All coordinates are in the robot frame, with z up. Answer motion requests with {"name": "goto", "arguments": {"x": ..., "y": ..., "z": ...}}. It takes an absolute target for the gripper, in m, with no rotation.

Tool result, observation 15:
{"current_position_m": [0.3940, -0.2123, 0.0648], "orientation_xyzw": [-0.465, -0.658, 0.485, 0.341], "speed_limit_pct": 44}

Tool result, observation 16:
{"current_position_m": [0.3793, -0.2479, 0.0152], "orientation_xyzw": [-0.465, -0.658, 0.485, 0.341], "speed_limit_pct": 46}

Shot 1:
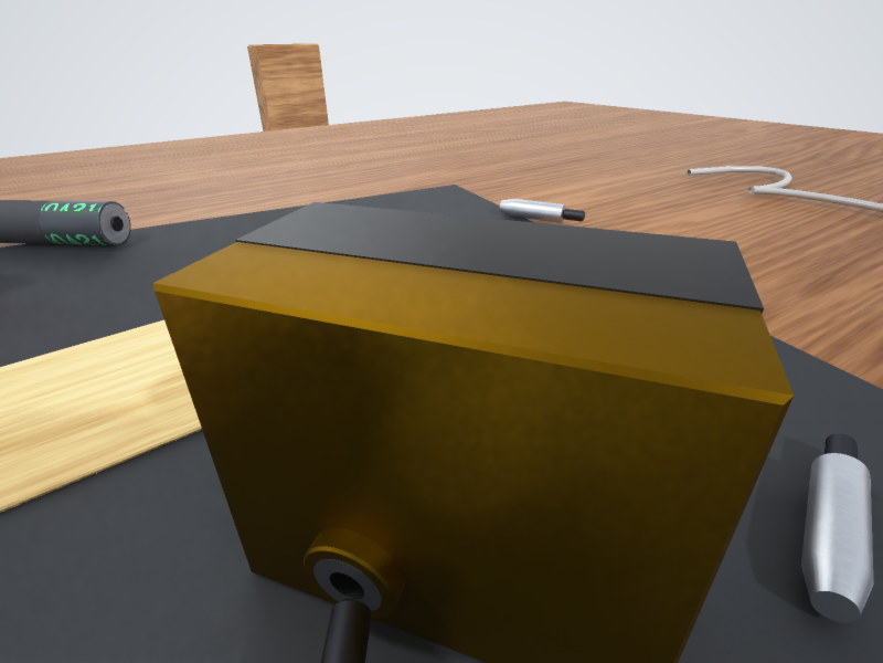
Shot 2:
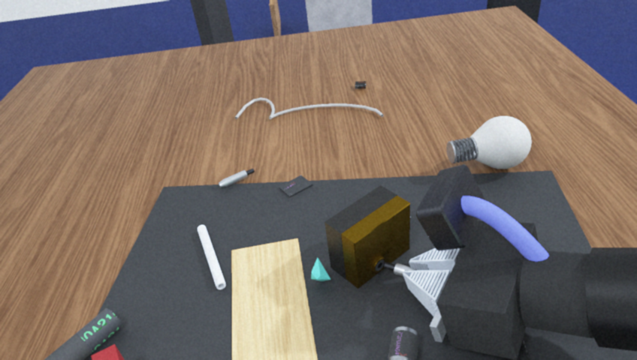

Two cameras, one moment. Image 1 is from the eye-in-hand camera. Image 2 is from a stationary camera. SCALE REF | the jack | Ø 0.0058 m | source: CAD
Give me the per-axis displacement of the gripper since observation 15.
[-0.0147, -0.0356, -0.0496]
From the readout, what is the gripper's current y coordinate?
-0.2479 m
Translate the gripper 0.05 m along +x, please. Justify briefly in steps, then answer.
Now at [0.3793, -0.2479, 0.0152]
Move by [0.0500, 0.0000, 0.0000]
x: 0.3793 + 0.0500 = 0.4293
y: -0.2479 + 0.0000 = -0.2479
z: 0.0152 + 0.0000 = 0.0152
Final answer: {"name": "goto", "arguments": {"x": 0.4293, "y": -0.2479, "z": 0.0152}}
